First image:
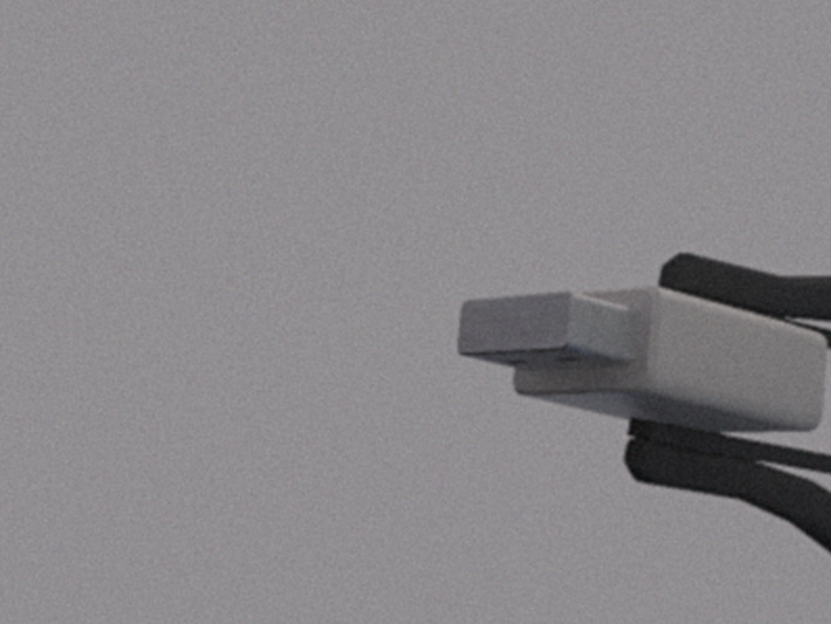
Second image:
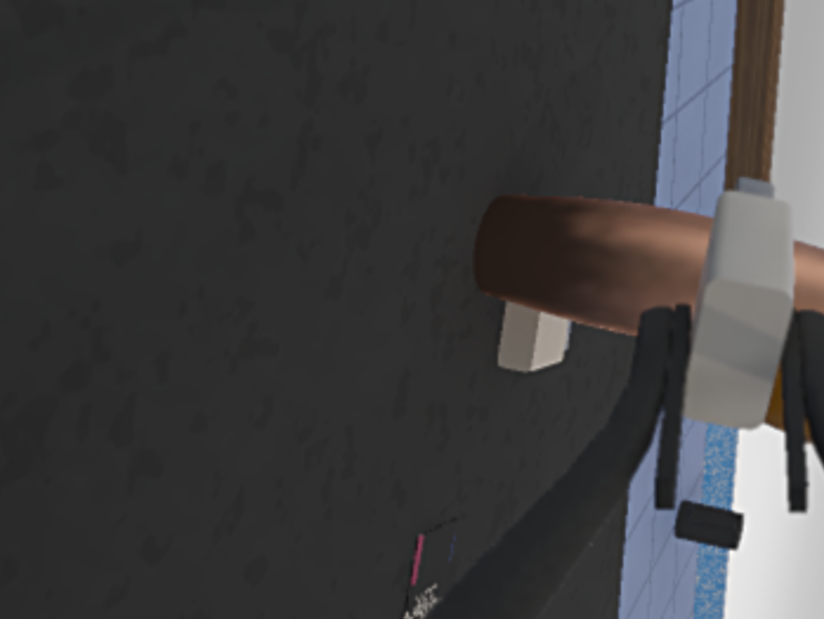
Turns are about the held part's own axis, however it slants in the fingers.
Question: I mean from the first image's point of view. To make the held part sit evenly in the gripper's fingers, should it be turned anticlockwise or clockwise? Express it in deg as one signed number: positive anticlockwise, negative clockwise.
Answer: -10
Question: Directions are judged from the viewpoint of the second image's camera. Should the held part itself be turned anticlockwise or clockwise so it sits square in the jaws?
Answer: anticlockwise
